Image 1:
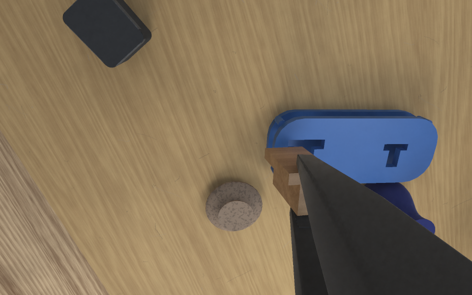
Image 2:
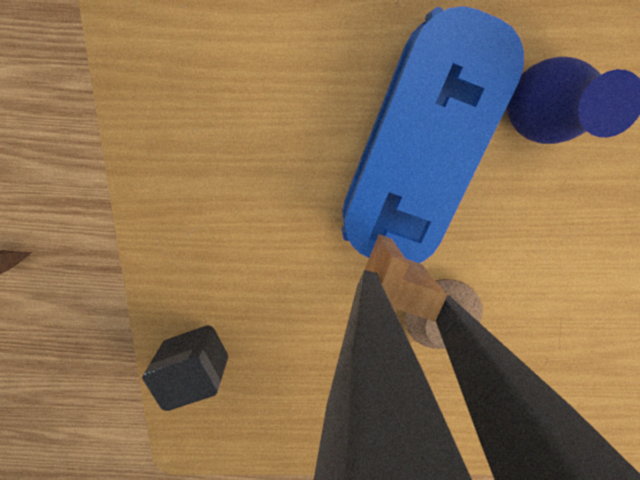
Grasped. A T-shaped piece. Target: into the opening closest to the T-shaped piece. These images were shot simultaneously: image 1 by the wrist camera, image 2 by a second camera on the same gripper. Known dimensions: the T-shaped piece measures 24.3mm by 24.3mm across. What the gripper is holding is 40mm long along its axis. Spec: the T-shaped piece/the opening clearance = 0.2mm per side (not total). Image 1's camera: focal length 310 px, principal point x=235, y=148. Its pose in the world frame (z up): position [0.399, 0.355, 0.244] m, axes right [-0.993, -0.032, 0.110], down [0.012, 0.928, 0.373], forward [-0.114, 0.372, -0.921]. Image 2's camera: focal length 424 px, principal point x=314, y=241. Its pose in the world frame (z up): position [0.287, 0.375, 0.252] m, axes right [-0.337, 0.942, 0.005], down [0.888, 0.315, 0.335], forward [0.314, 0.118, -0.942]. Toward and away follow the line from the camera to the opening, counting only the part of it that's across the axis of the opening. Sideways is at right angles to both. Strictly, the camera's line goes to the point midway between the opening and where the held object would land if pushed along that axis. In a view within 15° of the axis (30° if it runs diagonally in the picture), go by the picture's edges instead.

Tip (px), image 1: x=282, y=165
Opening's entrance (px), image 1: x=304, y=157
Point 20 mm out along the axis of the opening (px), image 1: x=315, y=170
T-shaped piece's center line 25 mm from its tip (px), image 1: x=298, y=181
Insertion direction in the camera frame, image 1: [-0.11, -0.37, 0.92]
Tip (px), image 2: x=393, y=267
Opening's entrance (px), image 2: x=402, y=224
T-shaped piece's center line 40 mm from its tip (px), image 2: x=410, y=298
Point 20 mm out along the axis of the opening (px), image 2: x=411, y=238
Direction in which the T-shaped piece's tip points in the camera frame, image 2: [0.02, -0.23, 0.97]
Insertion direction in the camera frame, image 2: [-0.01, -0.34, 0.94]
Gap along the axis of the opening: 10.7 mm
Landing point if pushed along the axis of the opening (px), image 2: x=389, y=258
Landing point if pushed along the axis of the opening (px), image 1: x=278, y=158

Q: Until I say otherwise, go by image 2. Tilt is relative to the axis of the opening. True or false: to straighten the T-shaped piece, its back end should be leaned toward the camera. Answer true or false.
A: false

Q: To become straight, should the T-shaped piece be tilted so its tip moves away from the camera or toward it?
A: It should be tilted so its tip moves toward the camera.

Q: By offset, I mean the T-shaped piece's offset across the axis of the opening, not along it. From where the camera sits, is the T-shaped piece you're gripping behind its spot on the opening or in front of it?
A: Behind

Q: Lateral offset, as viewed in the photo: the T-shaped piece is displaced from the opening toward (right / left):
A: Left

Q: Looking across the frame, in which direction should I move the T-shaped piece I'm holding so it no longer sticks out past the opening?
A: To the right.

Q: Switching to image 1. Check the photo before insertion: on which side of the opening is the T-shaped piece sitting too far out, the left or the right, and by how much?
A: The left, 18.0 mm
